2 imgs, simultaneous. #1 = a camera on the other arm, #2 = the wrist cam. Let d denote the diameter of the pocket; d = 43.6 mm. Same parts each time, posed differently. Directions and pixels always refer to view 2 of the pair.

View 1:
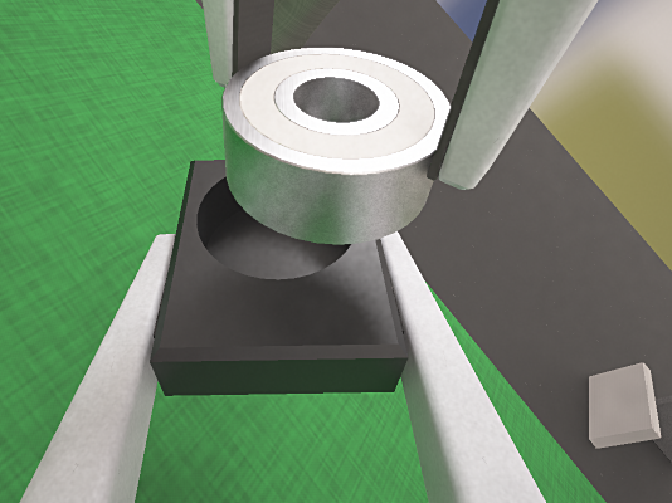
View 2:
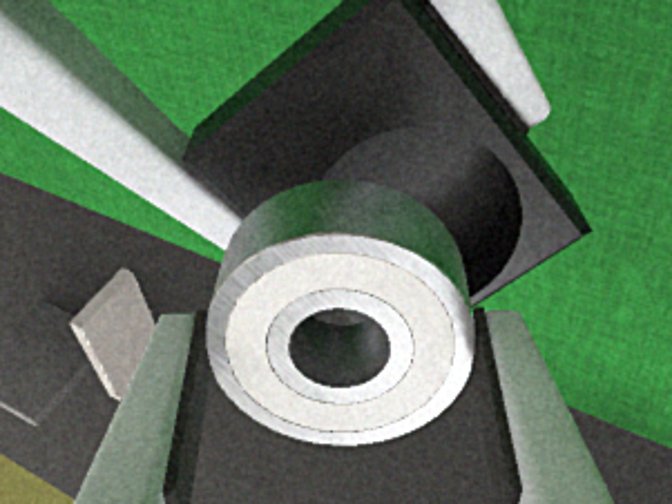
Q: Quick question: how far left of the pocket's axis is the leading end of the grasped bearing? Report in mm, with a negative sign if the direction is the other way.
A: 15

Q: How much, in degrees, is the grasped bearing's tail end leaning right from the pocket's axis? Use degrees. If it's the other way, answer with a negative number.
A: -2

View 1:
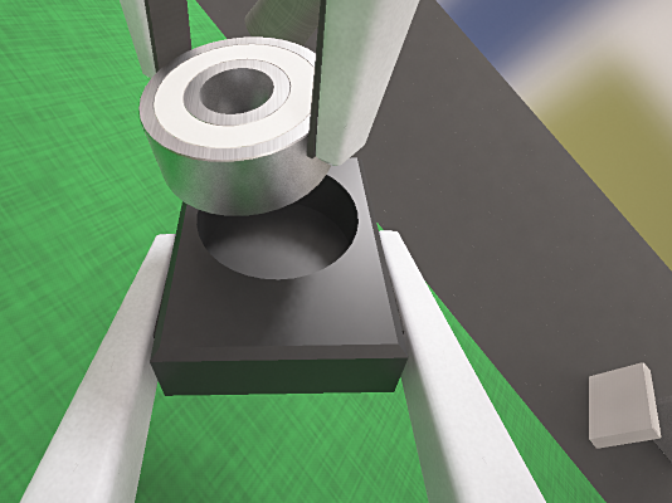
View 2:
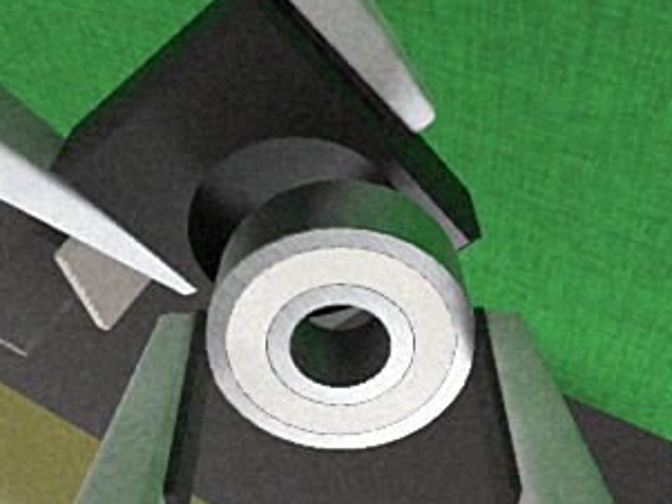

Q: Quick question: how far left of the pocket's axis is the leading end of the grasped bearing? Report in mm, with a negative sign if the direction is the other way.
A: -8

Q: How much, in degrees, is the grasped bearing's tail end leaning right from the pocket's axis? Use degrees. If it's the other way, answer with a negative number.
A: -1

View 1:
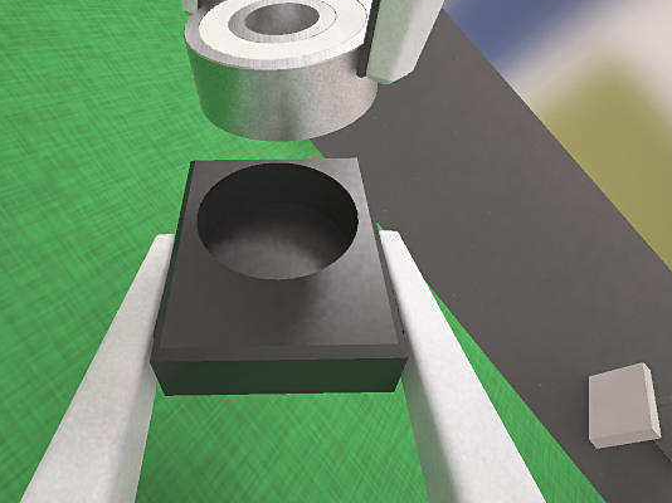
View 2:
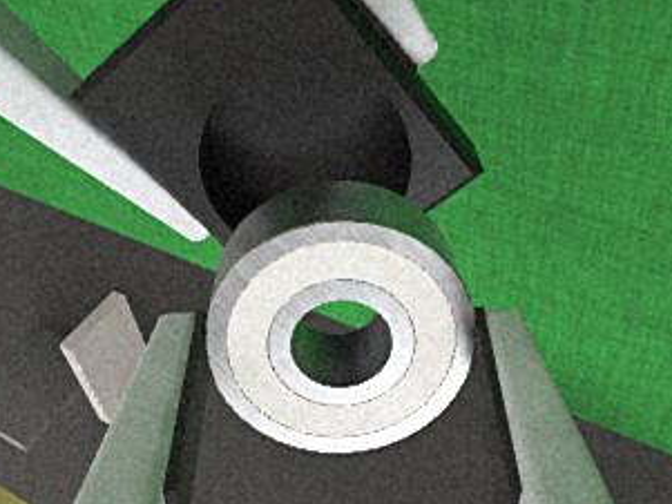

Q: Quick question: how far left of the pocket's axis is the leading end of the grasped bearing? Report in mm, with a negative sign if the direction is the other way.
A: -7

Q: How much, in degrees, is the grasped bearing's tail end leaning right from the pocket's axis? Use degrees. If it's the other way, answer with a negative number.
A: 2
